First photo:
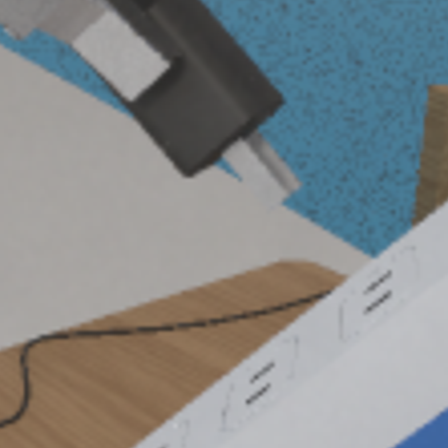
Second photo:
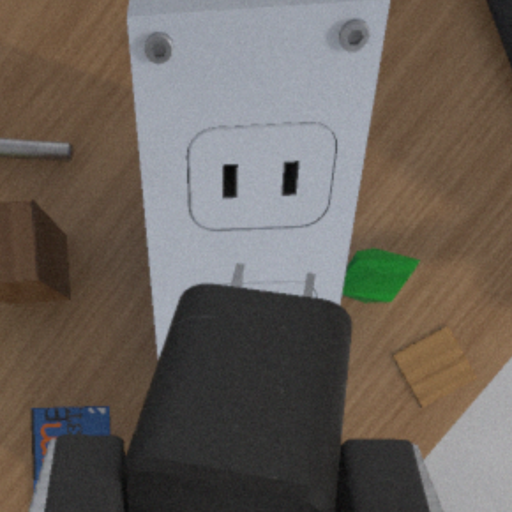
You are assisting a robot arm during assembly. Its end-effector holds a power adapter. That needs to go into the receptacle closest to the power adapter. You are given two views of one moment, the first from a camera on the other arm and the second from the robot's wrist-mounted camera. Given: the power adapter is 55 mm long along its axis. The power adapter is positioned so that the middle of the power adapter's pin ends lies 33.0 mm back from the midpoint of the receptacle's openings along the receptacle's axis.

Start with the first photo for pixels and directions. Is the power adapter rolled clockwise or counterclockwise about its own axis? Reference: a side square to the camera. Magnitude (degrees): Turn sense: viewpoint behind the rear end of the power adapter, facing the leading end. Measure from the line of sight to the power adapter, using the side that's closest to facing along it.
Can't tell exactly from this view: probably between 32 degrees clockwise and 0 degrees. A closer look or another angle would help.
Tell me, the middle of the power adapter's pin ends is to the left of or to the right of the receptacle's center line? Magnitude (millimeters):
1.0 mm left
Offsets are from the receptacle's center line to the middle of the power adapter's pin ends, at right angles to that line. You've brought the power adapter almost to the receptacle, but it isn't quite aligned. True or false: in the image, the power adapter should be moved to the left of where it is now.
False
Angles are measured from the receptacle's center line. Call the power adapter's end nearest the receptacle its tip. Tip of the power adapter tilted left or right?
Left
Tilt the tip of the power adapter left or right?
Right
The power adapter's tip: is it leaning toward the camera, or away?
toward
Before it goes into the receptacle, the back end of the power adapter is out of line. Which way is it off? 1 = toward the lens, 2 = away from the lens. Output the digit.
2
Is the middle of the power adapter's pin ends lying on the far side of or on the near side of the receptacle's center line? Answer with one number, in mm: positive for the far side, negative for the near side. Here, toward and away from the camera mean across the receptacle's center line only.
-0.3
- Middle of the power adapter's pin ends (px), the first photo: (286, 198)
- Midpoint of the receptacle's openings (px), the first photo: (378, 292)
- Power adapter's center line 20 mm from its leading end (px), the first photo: (232, 134)
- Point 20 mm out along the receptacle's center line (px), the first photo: (324, 234)
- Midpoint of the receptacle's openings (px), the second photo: (259, 180)
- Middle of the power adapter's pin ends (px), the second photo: (274, 281)
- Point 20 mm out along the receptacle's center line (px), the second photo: (266, 235)
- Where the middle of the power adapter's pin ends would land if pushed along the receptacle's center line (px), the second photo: (262, 183)
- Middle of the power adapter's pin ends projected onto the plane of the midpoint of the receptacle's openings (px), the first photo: (375, 295)
